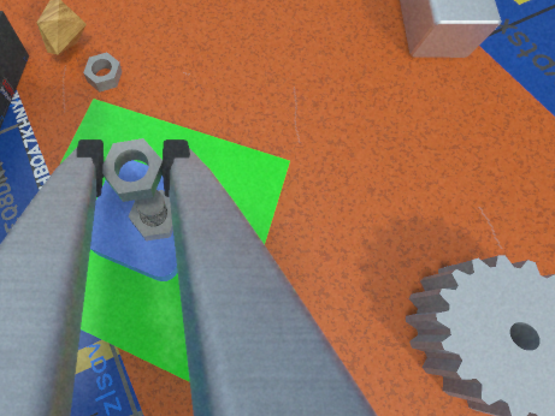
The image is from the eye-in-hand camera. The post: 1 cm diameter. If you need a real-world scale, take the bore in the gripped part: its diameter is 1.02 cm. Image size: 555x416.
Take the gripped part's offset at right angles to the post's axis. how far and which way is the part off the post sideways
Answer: 1.7 mm left

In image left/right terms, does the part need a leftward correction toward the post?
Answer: No

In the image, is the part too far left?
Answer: Yes

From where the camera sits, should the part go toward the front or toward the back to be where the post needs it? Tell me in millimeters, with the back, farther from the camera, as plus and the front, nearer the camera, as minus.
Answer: -5.6 mm

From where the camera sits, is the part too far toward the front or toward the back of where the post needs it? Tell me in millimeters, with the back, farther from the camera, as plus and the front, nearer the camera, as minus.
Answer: +5.6 mm

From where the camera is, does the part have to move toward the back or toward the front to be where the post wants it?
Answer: front
